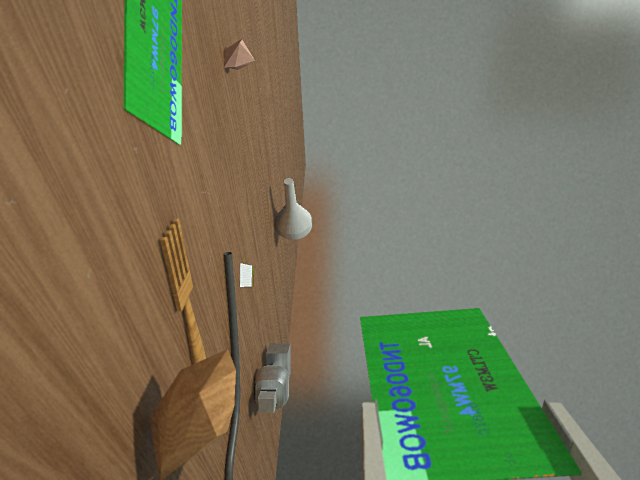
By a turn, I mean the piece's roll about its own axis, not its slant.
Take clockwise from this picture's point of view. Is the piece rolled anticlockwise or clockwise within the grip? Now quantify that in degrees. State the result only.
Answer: 5° anticlockwise

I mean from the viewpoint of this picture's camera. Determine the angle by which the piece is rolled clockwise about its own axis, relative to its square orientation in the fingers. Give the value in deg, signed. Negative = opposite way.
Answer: -5
